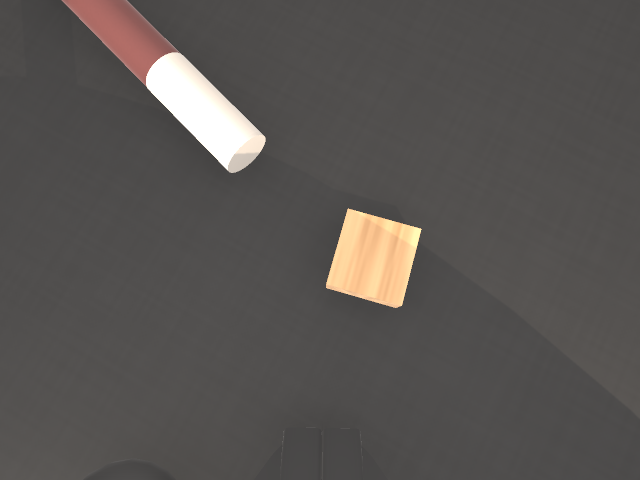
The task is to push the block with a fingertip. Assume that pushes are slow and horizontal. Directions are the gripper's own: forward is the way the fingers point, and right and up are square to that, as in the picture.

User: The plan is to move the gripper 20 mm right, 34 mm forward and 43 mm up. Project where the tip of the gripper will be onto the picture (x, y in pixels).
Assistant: (389, 259)

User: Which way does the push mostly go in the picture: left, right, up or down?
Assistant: up

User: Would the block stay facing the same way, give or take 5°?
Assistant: No
